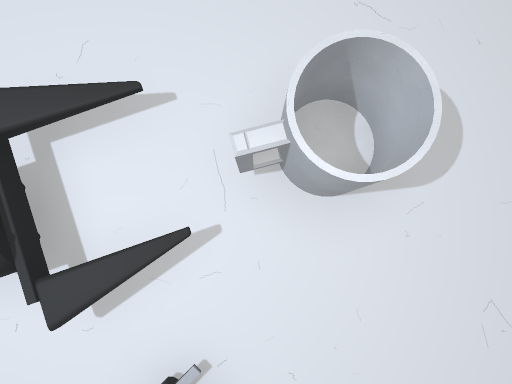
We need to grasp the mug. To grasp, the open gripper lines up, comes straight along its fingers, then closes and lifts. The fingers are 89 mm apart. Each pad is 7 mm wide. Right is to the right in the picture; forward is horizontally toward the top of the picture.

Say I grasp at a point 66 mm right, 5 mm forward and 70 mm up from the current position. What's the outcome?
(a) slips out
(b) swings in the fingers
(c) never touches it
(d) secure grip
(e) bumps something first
c
